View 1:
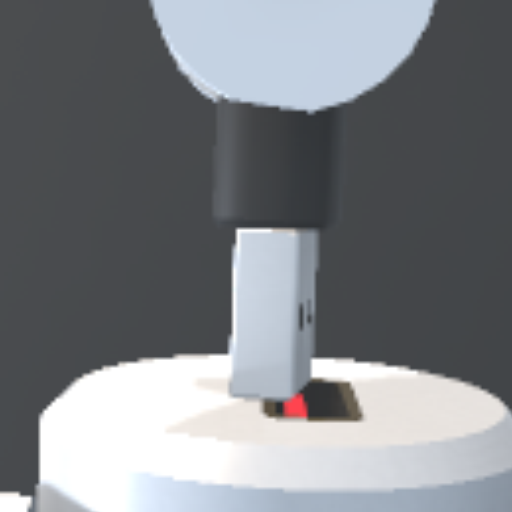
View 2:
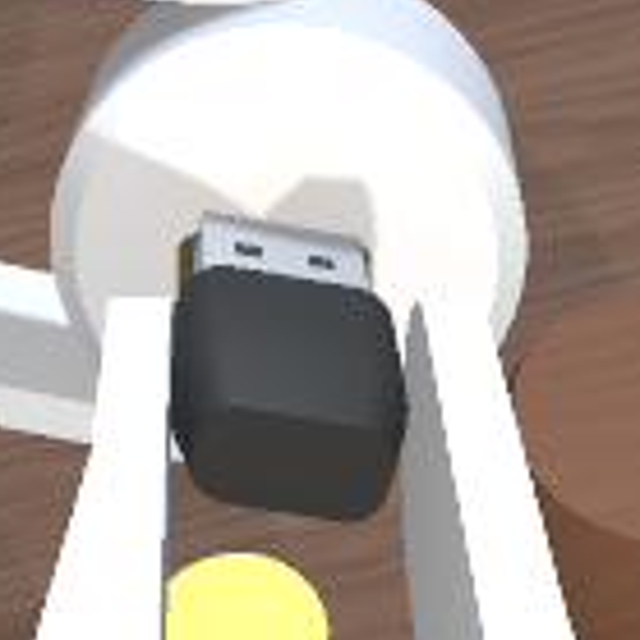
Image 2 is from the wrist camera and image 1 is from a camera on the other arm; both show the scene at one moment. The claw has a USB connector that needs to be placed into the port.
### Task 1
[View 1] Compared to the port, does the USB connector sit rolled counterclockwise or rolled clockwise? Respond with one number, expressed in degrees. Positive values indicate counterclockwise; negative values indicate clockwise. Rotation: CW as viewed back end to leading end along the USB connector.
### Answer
-9.8
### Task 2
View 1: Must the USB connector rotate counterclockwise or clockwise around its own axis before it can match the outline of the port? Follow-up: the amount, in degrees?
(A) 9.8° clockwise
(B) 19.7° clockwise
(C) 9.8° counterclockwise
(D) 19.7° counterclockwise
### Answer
C
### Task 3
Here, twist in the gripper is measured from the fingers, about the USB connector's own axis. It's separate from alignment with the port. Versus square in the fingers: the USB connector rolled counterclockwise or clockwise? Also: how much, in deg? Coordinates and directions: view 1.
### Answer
9.8° clockwise
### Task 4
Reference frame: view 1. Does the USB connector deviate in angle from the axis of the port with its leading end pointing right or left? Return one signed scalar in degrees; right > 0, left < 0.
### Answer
0.0
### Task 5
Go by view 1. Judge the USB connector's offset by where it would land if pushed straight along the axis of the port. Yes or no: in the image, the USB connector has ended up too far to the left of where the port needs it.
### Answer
Yes
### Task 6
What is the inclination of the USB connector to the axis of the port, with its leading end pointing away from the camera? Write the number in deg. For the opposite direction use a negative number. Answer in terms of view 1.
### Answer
-4.1
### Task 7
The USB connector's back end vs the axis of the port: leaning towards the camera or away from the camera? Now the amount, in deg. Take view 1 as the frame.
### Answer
4.1° away
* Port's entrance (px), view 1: (309, 398)
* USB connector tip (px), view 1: (271, 389)
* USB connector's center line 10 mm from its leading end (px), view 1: (277, 253)
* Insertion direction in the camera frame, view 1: [-0.04, 0.99, 0.12]
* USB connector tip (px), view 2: (276, 249)
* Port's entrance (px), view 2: (273, 279)
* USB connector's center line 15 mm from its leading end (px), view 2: (283, 347)
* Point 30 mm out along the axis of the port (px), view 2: (253, 499)
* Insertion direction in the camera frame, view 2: [0.08, -0.29, 0.95]
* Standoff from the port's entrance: 1 mm
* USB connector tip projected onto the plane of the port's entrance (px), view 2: (276, 246)
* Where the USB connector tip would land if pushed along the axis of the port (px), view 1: (271, 396)
